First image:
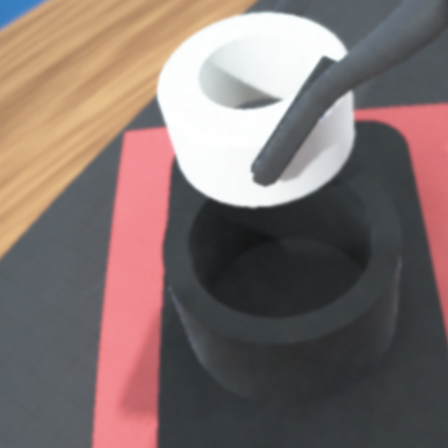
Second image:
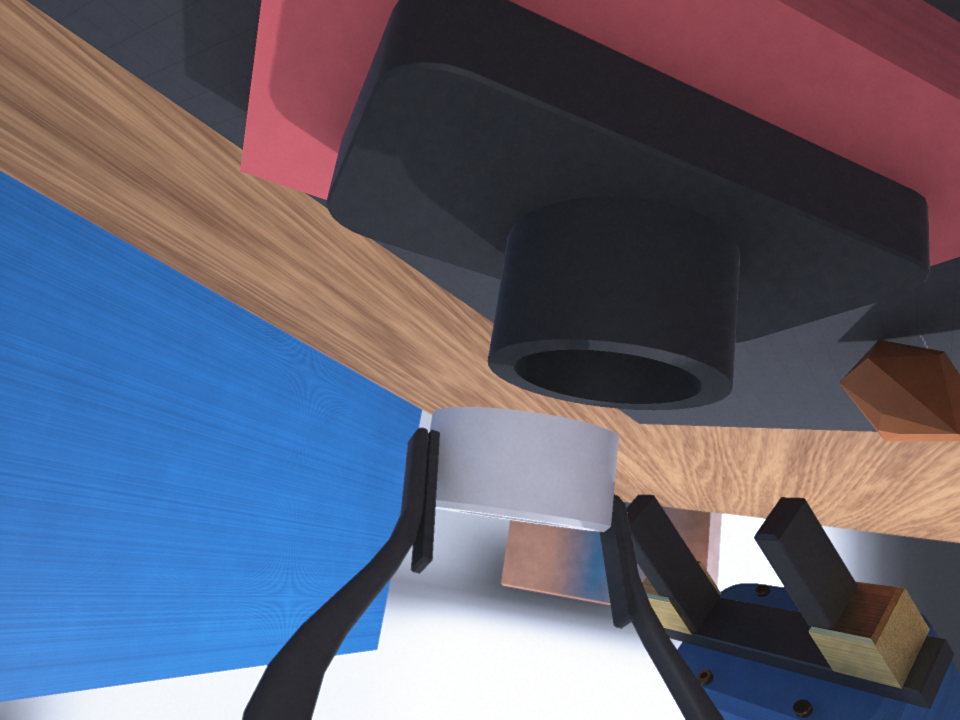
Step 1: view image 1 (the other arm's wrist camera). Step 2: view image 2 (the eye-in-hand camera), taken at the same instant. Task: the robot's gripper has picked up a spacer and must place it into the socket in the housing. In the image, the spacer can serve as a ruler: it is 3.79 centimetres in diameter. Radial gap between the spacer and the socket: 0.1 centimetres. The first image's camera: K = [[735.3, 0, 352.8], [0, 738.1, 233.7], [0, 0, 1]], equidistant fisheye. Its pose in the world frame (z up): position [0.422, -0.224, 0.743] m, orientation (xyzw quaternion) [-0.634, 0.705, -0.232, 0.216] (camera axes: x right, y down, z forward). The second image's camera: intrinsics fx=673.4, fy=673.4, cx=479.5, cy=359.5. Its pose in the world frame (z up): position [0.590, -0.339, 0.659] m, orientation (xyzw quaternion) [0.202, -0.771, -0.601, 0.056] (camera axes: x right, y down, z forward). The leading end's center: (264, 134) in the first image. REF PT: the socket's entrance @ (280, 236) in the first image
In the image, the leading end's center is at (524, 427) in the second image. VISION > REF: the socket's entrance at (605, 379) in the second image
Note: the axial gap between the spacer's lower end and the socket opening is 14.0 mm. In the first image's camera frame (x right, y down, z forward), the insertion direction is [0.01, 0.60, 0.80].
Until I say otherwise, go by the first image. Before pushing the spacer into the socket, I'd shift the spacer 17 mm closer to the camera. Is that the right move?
Yes. It's already straight, so go ahead.

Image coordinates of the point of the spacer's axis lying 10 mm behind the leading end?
(258, 100)

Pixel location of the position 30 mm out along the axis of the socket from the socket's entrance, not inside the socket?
(265, 136)

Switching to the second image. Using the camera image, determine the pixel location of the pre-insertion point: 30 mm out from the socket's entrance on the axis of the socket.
(589, 520)

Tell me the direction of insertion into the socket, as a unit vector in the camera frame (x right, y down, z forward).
[0.16, -0.95, 0.27]

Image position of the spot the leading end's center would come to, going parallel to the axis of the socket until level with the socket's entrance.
(533, 362)

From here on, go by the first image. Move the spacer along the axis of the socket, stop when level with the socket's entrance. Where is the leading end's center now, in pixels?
(270, 178)

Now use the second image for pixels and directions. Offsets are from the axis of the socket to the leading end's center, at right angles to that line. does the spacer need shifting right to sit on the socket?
yes

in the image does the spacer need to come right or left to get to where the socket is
right
